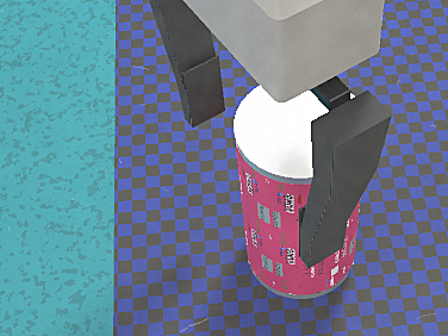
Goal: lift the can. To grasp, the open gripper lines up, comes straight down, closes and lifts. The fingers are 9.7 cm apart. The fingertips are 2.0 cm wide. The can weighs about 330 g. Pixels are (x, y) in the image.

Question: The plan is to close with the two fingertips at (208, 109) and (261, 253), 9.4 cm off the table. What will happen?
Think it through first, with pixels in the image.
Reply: Way in: clear.
The fingers overlap it by 2.8 cm from their tips.
They meet a corner or a slope.
That's too steep for friction to hold.
Answer: It slips out as the fingers close.
